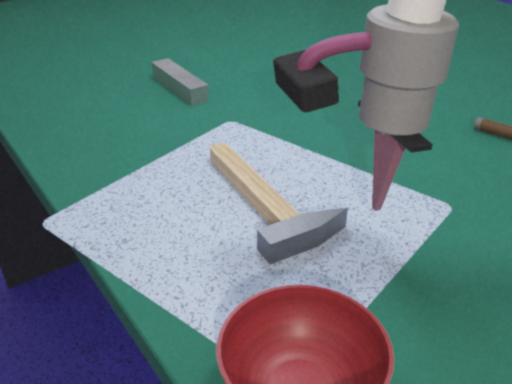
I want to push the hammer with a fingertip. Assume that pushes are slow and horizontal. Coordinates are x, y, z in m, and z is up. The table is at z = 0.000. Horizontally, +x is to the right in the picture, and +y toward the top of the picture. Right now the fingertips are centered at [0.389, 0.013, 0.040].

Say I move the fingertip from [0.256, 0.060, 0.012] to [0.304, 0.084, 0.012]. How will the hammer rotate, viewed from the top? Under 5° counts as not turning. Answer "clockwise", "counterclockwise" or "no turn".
clockwise
